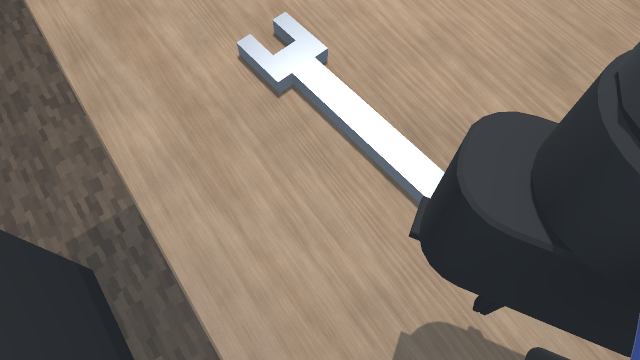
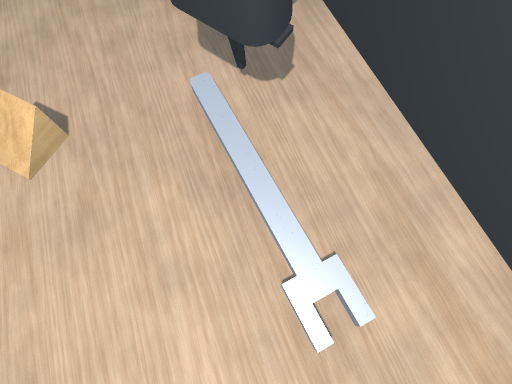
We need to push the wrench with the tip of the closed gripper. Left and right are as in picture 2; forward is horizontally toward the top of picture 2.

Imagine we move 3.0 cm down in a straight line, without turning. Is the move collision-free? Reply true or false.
false
